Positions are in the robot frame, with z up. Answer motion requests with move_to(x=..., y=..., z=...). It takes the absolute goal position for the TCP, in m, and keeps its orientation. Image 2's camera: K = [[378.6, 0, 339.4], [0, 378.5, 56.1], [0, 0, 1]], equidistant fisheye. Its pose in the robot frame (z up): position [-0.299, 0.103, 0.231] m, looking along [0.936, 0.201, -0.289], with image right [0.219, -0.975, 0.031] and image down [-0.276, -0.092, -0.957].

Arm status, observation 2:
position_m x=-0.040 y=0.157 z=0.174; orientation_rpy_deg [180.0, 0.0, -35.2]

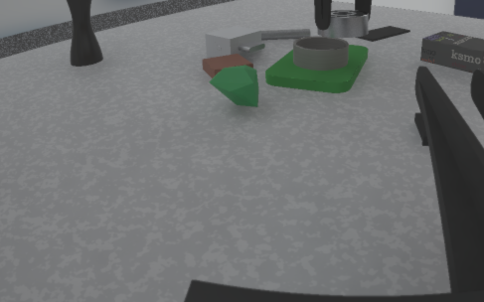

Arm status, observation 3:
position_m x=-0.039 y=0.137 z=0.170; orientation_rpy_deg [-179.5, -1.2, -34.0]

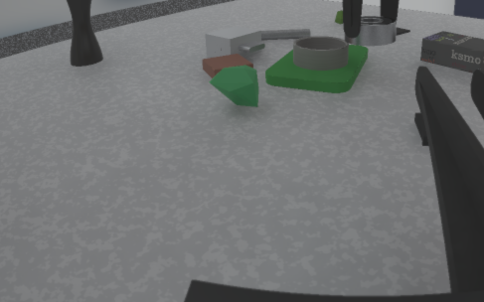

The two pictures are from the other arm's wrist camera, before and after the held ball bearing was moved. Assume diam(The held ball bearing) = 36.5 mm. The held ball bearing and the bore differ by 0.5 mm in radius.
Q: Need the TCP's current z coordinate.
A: 0.170
